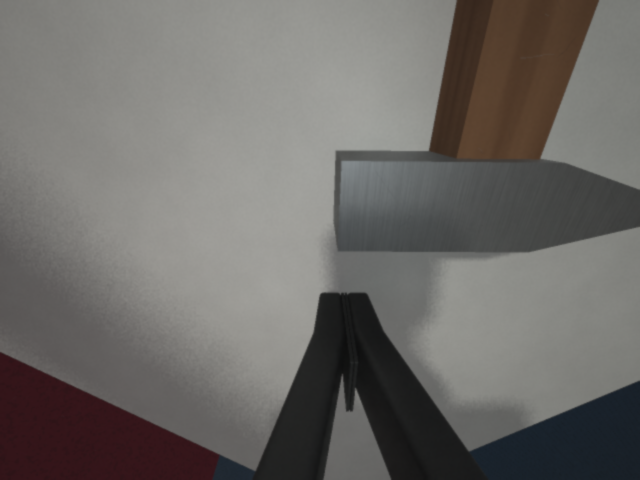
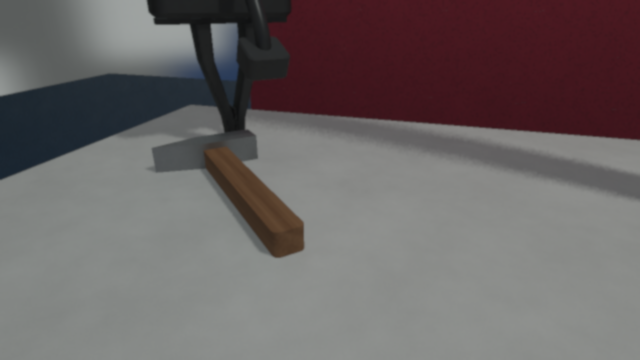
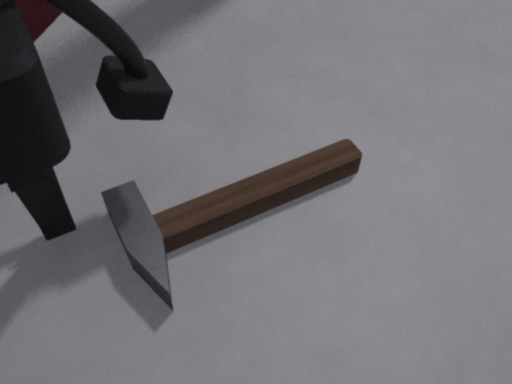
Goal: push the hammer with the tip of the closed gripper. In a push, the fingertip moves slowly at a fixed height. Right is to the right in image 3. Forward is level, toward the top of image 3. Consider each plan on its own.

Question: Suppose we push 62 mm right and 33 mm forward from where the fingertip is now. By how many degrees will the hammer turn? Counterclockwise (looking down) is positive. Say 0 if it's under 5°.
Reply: -43

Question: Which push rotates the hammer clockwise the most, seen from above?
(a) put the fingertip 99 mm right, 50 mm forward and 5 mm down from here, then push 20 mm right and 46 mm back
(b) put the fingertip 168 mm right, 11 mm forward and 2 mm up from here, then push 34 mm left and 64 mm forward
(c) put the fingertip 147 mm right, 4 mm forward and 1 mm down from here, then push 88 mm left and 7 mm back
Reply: (a)

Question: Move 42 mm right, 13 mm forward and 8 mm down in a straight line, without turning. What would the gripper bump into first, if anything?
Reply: The hammer

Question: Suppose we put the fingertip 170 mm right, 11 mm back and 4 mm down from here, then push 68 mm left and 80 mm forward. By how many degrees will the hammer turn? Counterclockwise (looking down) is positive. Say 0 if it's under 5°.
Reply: 50

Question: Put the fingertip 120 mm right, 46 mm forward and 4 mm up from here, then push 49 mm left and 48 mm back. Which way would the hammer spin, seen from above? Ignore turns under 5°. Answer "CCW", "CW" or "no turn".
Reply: CW
